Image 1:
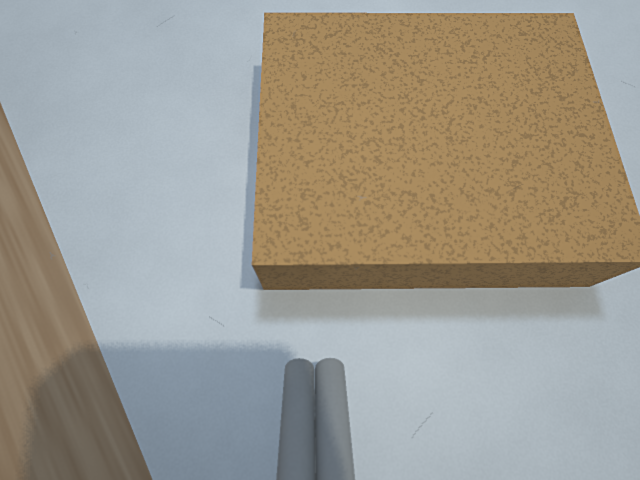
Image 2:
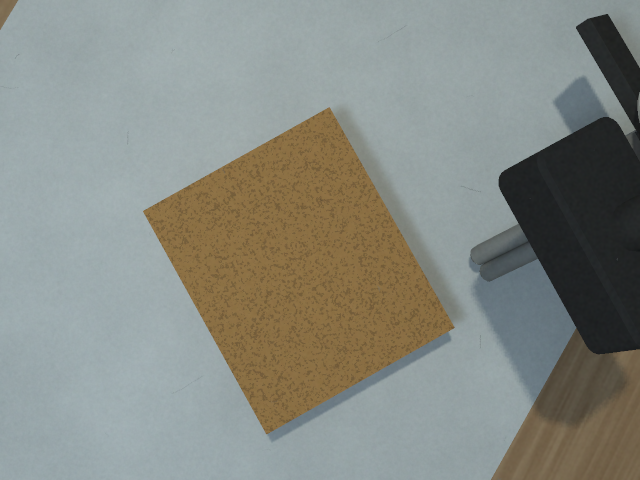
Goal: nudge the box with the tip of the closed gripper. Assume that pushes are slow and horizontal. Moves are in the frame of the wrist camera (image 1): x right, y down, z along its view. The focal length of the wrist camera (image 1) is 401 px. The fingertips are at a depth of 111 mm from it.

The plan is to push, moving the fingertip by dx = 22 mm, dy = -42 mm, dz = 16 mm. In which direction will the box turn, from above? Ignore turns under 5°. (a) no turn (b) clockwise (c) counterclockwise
a

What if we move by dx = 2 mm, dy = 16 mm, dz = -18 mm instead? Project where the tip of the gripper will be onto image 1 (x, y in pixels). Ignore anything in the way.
(321, 468)
